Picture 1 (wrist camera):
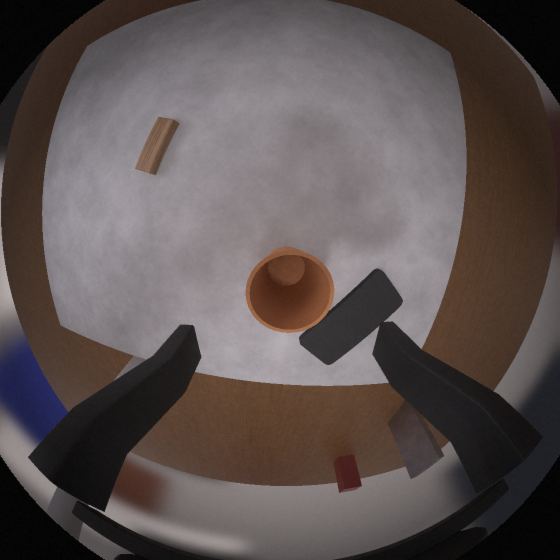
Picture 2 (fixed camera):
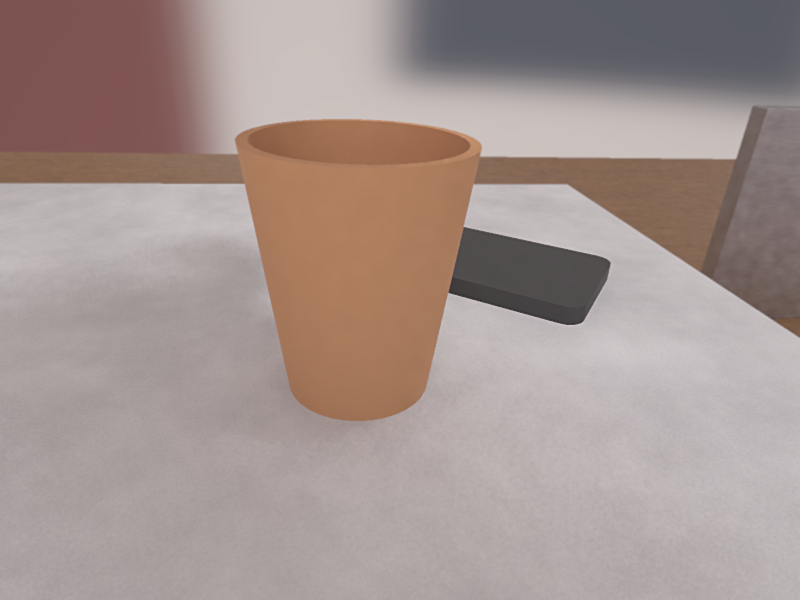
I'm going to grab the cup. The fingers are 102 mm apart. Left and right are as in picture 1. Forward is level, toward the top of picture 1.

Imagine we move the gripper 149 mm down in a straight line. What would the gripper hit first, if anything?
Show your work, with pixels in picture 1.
Path of the gripper's tip: (288, 345) to (282, 269)
Height above the table: 157 mm to 8 mm
Nothing is in the way.
Answer: Nothing
